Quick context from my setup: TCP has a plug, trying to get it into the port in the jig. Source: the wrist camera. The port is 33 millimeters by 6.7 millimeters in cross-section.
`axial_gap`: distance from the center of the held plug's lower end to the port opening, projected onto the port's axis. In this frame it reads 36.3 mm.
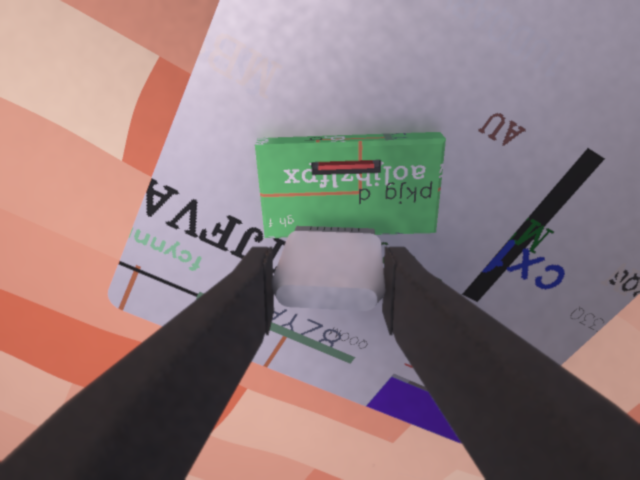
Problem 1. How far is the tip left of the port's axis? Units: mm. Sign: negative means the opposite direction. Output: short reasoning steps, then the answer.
Tip at [334, 233], port at [346, 167]
Gap along the axis ≈ 36.3 mm
Pushed straight in, it lands at [332, 199]
Its miss has a component of 16.9 px left
Scale that way ≈ 2.08 px/mm
Offset = 16.9 / 2.08 = 8.1 mm
Final answer: 8.1
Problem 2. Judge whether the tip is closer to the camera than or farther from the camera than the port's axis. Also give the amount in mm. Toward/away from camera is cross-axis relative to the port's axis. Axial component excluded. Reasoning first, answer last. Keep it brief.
Tip at [334, 233], port at [346, 167]
Gap along the axis ≈ 36.3 mm
Pushed straight in, it lands at [332, 199]
Its miss has a component of 30.3 px farther from the camera
Scale that way ≈ 1.95 px/mm
Offset = 30.3 / 1.95 = 15.5 mm
Final answer: farther, 15.5 mm
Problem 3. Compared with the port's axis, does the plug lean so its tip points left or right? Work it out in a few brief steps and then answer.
Tip at [334, 233]
30 mm back along its center line: [330, 268]
If it were straight, that would be at [337, 272]
The difference has a component of 6.5 px left
At about 2.81 px/mm, that's 6.5 / 2.81 = 2.3 mm
Its tail end leans asin(2.3 / 30) = 4° that way, so its tip points right
Final answer: right
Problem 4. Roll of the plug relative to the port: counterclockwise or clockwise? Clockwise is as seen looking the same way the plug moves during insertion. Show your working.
Across its tip, its midline runs from [295, 232] to [374, 235]
Matched to the port, that would run from [295, 233] to [374, 234]
So it's rolled about 2° clockwise
Final answer: clockwise
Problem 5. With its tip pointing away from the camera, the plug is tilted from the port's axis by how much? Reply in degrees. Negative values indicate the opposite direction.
4
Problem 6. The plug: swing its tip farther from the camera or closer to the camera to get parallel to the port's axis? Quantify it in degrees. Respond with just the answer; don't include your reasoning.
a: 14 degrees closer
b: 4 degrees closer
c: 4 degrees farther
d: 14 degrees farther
b
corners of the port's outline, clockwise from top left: [310, 161], [381, 159], [380, 173], [311, 175]
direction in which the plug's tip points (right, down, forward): [0.09, -0.42, 0.91]
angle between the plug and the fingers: 10 degrees
